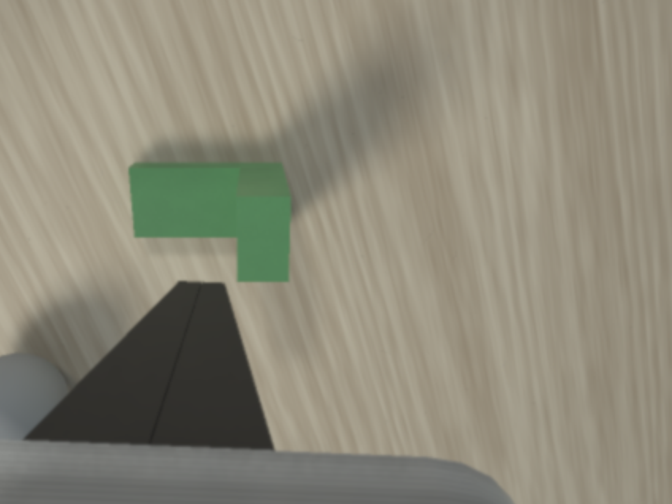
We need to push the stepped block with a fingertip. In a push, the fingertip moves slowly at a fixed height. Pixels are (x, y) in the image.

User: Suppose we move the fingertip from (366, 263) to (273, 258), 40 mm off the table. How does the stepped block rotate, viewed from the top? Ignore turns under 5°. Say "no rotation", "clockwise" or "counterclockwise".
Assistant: clockwise
